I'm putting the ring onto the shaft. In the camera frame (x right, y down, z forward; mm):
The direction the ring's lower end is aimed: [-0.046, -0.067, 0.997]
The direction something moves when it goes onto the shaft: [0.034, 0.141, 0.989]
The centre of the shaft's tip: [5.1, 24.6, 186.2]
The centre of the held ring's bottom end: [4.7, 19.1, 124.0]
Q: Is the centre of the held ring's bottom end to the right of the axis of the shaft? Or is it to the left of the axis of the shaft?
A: Right

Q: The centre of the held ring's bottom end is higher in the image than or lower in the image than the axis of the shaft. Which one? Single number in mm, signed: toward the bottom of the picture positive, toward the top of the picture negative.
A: 3.4

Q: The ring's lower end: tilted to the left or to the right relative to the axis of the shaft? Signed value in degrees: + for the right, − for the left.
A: -5

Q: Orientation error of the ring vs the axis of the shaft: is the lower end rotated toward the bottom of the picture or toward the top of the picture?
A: Up
